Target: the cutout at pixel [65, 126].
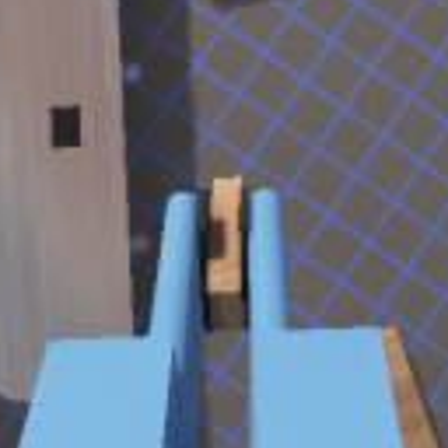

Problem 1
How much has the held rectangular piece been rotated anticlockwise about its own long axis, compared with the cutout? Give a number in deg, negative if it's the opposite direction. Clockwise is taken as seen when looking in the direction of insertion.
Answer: 0
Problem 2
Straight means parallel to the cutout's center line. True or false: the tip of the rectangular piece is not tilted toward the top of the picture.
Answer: False
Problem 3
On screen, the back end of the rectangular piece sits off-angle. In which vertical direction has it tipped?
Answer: Down
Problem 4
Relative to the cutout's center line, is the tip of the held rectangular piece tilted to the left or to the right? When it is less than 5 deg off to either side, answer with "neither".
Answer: neither
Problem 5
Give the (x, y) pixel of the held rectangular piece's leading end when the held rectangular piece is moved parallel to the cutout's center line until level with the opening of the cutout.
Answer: [228, 192]
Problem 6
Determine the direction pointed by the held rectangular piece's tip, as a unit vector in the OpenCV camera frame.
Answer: [-0.04, -0.44, 0.90]
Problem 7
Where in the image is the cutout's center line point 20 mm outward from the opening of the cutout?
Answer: [49, 123]
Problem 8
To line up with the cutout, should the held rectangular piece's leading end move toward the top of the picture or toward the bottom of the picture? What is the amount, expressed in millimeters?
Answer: up, 13.9 mm
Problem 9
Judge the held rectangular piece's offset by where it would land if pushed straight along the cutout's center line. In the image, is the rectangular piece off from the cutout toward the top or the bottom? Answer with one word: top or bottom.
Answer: bottom
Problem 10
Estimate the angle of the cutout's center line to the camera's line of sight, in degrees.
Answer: 9 deg
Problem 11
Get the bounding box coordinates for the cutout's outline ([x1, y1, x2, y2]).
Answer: [49, 105, 81, 148]
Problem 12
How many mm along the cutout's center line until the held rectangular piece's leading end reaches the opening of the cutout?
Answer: Can't tell exactly when looking along the axis: roughly 13 to 38 mm. A side view would help.
